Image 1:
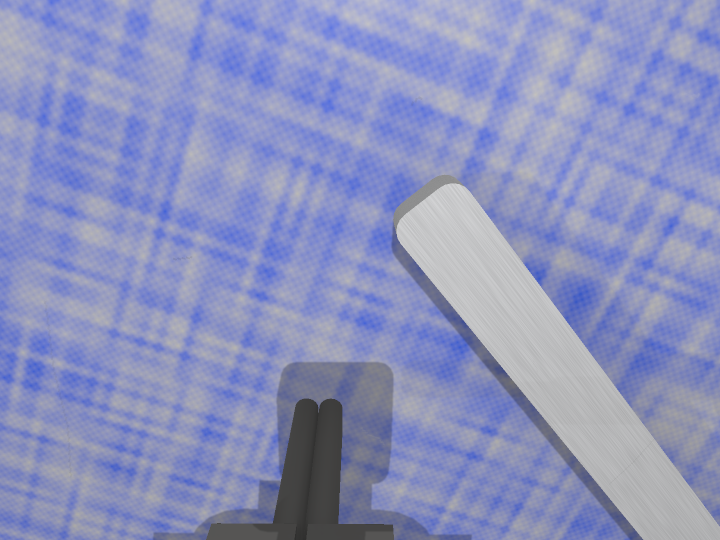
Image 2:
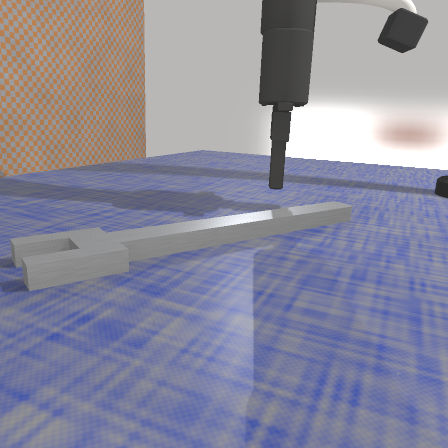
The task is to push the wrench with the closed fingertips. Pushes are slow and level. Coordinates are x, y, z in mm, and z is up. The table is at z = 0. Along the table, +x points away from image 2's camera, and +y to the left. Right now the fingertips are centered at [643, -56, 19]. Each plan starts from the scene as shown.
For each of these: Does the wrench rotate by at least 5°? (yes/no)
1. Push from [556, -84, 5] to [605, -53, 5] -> yes
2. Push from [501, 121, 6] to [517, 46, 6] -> no
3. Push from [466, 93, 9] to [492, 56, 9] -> no
